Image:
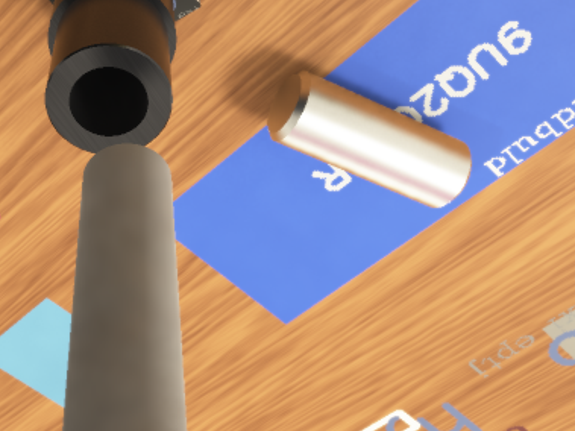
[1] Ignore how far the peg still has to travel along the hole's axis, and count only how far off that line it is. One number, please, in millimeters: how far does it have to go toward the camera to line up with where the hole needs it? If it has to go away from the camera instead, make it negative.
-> +1 mm
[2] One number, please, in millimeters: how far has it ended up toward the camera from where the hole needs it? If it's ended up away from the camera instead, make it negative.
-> -1 mm
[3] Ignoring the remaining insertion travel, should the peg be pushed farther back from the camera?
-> No.
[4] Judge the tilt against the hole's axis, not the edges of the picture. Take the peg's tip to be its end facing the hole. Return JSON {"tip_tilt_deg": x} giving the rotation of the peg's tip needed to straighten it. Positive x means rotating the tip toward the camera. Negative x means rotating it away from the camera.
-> {"tip_tilt_deg": -3}
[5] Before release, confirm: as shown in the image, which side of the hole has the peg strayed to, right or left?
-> Right
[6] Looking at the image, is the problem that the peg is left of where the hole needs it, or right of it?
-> It's right of it.
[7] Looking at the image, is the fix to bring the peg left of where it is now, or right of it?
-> The fix is to bring it left.
